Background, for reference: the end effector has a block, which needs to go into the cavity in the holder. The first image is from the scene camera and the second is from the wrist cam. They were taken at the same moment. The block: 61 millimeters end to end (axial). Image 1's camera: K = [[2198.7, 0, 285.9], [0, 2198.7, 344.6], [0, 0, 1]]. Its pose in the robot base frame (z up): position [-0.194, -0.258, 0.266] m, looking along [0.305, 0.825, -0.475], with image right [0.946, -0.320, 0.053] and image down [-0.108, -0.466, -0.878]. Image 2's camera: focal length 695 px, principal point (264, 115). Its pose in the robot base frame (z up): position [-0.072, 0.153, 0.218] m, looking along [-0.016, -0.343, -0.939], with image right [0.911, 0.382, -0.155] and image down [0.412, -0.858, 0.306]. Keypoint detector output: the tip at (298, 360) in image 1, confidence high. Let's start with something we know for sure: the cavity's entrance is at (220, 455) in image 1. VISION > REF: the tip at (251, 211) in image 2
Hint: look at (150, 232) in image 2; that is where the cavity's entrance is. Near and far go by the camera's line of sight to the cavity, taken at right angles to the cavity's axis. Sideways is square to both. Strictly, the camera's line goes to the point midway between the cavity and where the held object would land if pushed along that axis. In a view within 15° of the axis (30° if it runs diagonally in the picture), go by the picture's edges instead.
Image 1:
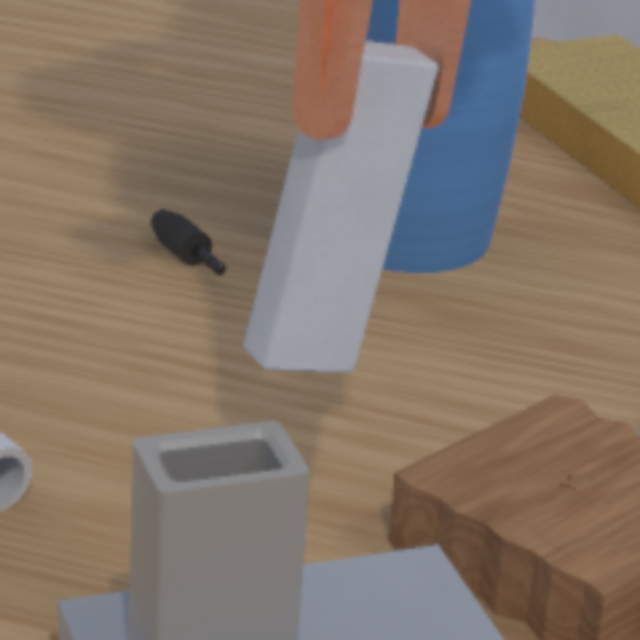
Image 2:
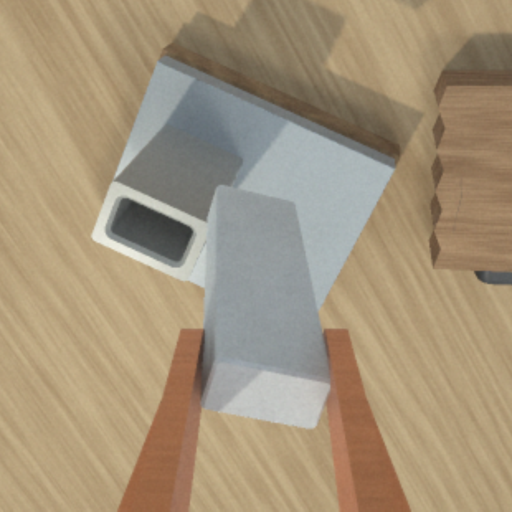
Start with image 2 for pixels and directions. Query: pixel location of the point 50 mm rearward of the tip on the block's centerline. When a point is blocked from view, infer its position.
(263, 351)

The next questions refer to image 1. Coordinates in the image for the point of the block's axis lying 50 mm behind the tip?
(365, 106)

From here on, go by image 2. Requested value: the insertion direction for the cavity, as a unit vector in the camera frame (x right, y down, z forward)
[0.16, -0.31, 0.94]

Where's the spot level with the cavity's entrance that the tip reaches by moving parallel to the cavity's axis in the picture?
(255, 201)

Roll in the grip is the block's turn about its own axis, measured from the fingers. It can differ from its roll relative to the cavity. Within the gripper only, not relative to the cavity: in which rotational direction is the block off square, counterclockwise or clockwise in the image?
Clockwise

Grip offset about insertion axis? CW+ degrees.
+17°

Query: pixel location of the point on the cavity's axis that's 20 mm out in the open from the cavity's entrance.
(122, 272)

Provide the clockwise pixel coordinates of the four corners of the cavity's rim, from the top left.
(120, 197), (193, 230), (178, 266), (107, 233)

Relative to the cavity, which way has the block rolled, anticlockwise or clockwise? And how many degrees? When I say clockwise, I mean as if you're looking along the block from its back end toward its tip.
anticlockwise, 6 degrees

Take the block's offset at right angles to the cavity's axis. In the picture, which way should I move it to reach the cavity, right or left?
left

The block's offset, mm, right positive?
19 mm

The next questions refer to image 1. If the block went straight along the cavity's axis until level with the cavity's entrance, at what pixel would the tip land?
(296, 386)

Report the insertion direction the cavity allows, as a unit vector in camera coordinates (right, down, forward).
[-0.05, 0.88, 0.48]

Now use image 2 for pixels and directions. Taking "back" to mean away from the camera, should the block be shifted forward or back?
back

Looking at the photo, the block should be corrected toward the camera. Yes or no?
No

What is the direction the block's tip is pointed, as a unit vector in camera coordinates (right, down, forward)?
[-0.06, -0.35, 0.94]

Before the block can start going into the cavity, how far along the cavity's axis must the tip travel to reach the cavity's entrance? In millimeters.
6 mm

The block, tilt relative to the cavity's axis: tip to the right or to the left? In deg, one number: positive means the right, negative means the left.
-12

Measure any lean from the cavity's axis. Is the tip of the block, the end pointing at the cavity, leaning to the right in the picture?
No
